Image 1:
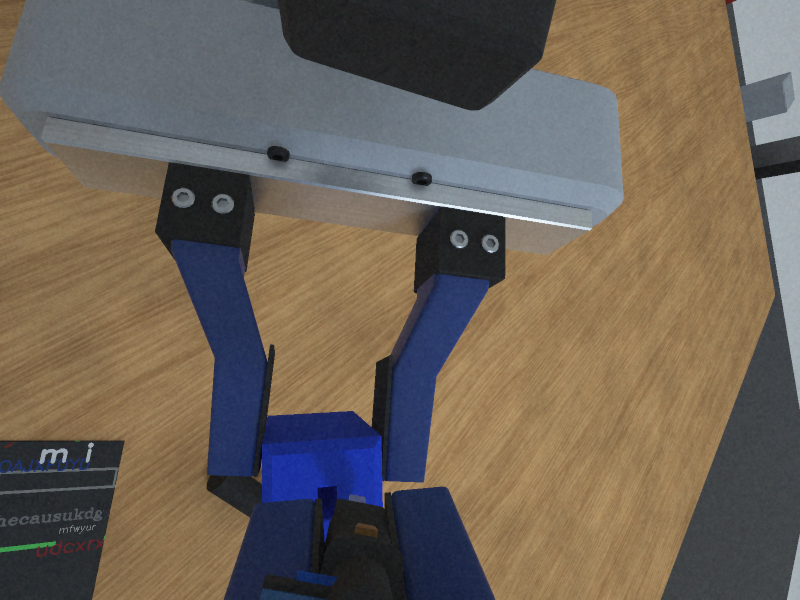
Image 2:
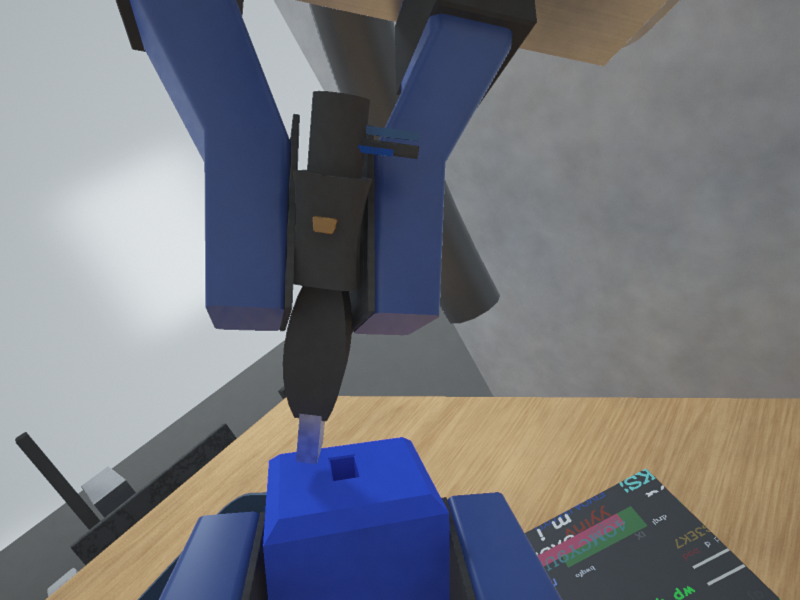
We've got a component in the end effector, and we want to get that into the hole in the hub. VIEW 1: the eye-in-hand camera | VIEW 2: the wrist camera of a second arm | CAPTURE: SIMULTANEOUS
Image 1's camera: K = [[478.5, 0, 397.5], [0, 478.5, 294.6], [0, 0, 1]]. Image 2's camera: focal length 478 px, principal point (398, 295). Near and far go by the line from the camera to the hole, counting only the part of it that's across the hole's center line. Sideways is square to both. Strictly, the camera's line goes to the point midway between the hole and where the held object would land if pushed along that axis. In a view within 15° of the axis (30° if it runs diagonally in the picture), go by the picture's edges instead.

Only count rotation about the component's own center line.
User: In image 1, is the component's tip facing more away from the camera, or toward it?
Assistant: away
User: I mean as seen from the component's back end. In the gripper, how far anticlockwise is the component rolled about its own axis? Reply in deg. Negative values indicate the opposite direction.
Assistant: -15
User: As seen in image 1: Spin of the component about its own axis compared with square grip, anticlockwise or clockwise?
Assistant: clockwise
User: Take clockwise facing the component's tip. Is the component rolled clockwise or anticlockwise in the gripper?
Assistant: anticlockwise
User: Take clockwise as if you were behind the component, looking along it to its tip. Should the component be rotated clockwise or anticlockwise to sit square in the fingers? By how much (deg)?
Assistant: 15° anticlockwise
